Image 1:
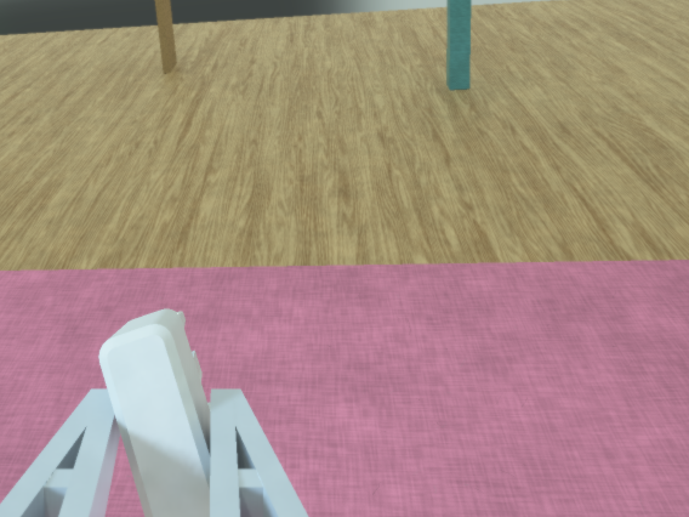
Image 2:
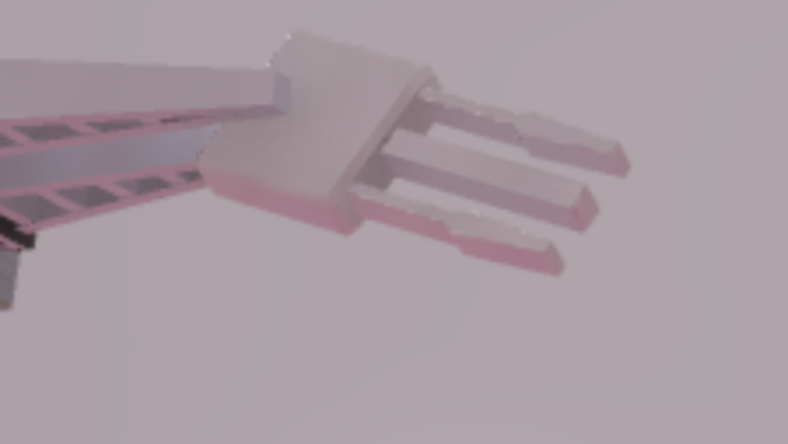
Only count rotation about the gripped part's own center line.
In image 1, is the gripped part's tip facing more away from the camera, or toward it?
away
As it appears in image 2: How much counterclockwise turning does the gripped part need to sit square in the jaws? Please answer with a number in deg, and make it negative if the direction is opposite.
18
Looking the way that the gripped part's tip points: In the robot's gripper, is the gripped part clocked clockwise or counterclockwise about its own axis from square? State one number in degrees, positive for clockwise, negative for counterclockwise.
-18
